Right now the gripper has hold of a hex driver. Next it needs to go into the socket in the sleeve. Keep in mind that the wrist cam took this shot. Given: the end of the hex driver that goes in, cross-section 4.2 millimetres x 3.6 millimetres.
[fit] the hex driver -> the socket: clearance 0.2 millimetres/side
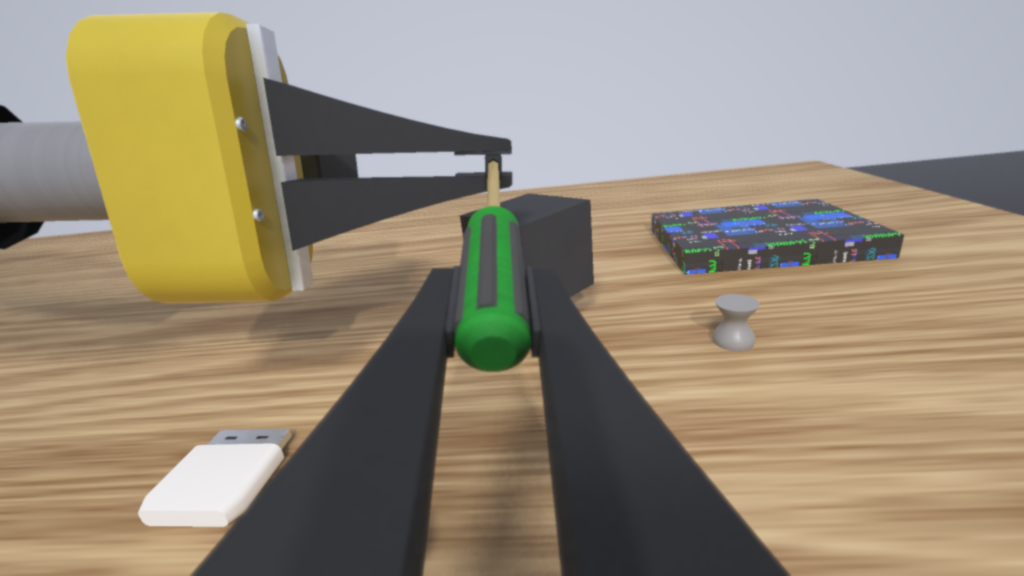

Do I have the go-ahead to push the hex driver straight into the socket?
No. Tilt the hex driver's rear end 15° up in the image, pivoting on its tip. Then slide it straight in.
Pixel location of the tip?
(493, 165)
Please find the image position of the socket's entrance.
(493, 165)
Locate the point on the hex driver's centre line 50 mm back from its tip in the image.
(493, 220)
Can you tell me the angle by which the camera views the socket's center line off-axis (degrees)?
3°
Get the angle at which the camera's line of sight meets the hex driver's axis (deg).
18°
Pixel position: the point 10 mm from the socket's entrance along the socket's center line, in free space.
(493, 166)
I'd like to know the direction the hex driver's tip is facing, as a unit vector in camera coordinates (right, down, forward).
[-0.03, -0.54, 0.84]
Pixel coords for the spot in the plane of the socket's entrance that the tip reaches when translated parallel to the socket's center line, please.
(493, 165)
